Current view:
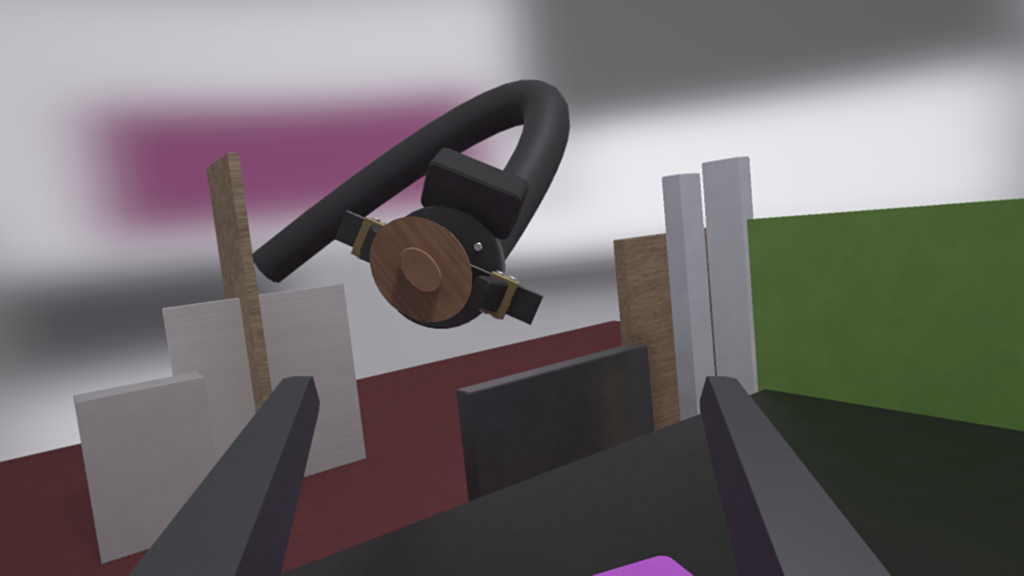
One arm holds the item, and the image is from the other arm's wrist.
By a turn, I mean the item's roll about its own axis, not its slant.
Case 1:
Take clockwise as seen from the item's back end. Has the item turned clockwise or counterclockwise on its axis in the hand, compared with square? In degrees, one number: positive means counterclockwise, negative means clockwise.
27.1

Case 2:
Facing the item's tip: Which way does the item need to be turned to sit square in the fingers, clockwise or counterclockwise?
counterclockwise

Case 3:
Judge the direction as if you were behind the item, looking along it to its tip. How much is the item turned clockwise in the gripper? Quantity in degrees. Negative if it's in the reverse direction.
-27.1

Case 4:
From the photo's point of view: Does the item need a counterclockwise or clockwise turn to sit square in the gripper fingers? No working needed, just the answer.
counterclockwise
